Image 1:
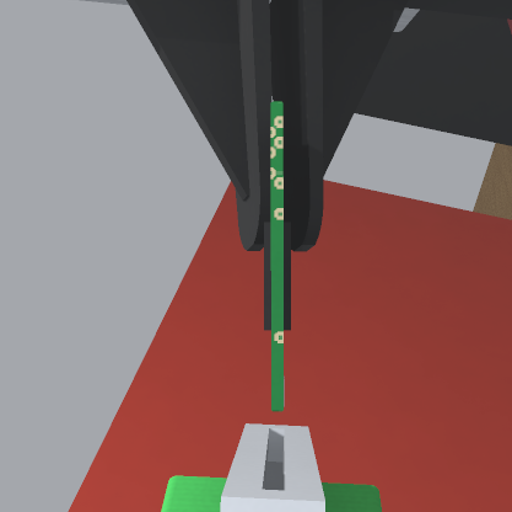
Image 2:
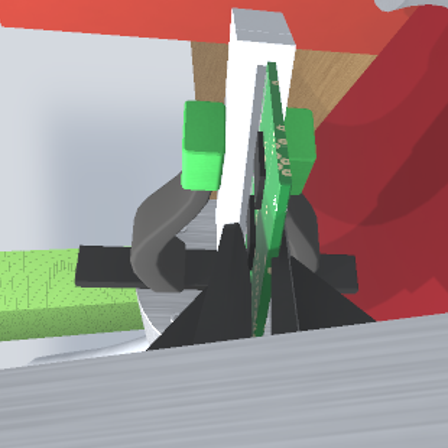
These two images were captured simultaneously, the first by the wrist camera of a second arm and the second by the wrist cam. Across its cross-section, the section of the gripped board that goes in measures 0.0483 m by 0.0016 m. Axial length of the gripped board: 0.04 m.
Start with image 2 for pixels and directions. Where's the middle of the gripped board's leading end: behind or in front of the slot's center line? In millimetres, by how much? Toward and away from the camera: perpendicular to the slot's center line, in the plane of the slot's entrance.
In front, 5 mm
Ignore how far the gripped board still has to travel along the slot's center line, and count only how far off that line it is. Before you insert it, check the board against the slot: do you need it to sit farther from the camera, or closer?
Farther
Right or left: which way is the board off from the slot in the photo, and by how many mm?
Right, 1 mm
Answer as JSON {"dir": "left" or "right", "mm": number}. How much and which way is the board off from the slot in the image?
{"dir": "right", "mm": 1}
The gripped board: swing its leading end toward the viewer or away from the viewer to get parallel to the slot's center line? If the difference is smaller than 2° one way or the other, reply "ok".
ok
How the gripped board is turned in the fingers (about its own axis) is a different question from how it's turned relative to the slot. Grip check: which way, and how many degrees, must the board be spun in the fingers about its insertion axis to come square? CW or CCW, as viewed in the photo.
CCW 16°
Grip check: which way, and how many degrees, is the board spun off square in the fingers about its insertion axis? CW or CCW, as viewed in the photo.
CW 16°
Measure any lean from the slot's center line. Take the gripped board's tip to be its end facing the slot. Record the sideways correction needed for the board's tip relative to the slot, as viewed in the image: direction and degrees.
Left, 3°
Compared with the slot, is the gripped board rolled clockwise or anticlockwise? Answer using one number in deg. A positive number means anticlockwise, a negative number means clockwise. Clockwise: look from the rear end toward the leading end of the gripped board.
0
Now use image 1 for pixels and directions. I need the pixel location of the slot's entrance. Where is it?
(275, 452)
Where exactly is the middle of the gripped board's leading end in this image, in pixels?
(278, 387)
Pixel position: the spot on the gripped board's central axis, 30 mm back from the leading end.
(278, 198)
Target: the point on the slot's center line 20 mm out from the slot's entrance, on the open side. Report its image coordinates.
(282, 319)
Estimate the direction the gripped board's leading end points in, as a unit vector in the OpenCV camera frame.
[0.00, 1.00, -0.03]
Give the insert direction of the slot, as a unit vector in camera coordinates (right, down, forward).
[-0.05, 1.00, -0.07]
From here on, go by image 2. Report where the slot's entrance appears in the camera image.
(251, 170)
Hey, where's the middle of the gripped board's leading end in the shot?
(256, 172)
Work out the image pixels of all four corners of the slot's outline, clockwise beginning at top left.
(257, 64), (270, 66), (246, 252), (236, 251)
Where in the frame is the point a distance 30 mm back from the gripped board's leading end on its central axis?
(260, 270)
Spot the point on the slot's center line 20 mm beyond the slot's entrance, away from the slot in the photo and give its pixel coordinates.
(258, 221)
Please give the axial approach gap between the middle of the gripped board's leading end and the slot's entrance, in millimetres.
9 mm
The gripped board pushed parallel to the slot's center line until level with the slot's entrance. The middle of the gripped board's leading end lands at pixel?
(253, 150)
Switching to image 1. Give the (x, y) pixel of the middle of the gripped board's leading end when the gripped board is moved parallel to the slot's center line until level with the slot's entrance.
(275, 446)
